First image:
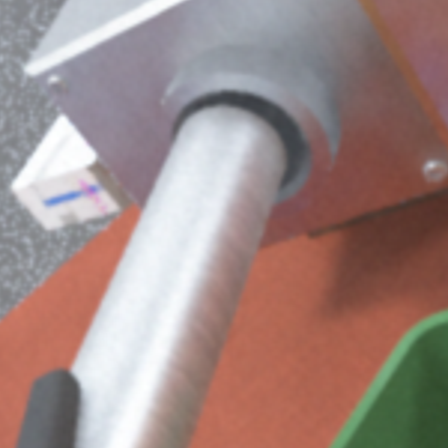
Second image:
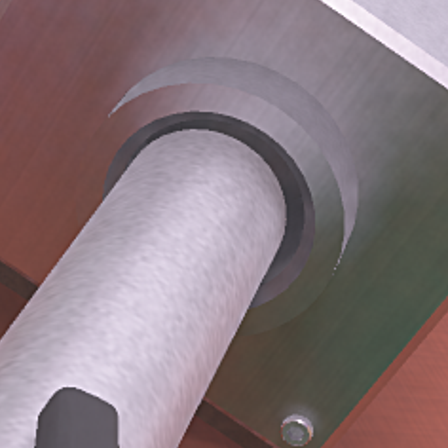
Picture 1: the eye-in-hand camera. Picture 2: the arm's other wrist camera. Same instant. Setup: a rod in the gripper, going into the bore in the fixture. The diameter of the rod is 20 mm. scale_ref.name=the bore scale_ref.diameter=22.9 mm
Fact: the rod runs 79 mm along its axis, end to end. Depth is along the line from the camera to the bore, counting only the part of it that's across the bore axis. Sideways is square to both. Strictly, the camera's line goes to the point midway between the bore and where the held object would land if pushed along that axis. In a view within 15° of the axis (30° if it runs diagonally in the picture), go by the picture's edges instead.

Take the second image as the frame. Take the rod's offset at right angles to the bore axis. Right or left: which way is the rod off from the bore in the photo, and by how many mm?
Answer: Left, 0.8 mm
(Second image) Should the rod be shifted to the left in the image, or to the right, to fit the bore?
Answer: It should be shifted to the right.
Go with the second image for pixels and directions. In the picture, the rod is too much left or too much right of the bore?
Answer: Too much left
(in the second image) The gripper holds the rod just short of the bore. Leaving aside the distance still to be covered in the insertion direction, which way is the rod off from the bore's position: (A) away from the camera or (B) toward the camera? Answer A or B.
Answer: B
